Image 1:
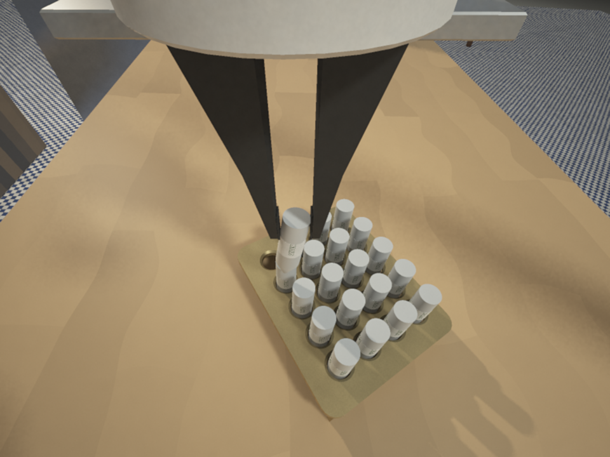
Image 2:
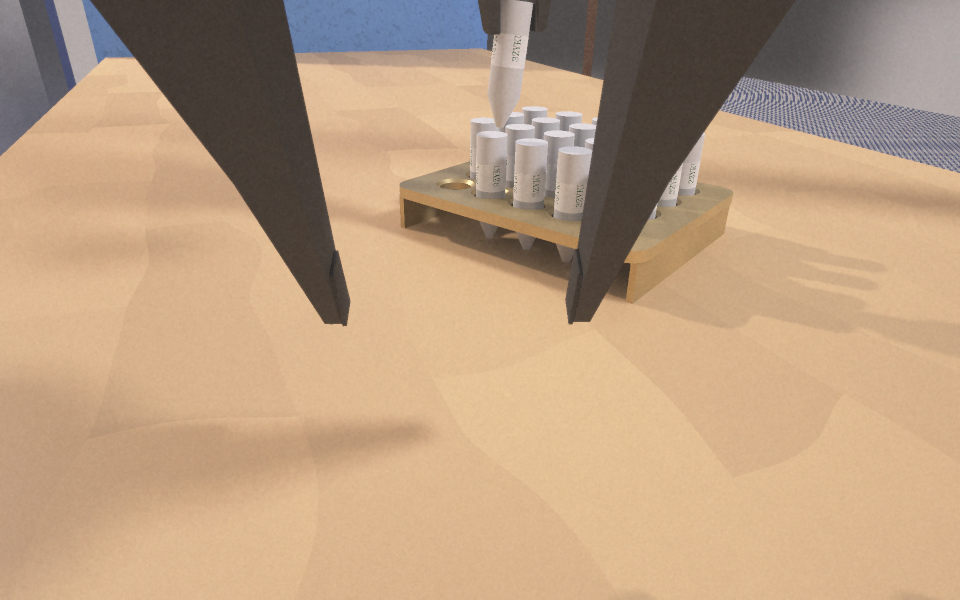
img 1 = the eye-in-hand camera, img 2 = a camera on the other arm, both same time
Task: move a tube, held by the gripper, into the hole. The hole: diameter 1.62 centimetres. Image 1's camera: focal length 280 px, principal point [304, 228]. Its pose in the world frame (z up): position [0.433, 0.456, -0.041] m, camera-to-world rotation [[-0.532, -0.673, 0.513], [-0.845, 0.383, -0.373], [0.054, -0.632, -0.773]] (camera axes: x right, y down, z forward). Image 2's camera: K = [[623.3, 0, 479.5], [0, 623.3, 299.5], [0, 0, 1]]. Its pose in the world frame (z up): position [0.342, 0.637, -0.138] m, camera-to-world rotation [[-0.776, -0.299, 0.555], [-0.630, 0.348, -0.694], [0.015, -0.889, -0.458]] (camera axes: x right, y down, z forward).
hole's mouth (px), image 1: [272, 260]
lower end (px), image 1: [285, 270]
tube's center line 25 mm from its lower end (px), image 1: [290, 248]
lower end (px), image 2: [499, 126]
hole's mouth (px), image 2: [455, 183]
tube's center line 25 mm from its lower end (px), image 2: [507, 68]
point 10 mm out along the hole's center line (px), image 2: [455, 164]
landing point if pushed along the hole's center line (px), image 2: [497, 199]
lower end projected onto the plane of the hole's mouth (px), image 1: [285, 294]
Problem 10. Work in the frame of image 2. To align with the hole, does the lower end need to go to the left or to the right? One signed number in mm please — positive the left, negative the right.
20.7
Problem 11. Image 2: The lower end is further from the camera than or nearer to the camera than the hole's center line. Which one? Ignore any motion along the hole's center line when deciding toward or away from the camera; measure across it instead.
nearer
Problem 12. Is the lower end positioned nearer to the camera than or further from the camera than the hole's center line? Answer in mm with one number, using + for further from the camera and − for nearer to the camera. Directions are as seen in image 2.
-24.5
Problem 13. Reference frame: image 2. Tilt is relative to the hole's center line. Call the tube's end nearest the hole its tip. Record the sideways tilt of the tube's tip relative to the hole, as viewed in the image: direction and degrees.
Left, 6°
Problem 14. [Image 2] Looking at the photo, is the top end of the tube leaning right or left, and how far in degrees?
Right, 6°
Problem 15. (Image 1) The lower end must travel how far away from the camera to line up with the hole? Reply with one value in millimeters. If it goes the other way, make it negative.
30.8
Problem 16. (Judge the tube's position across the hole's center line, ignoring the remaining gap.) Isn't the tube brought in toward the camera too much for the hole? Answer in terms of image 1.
Yes
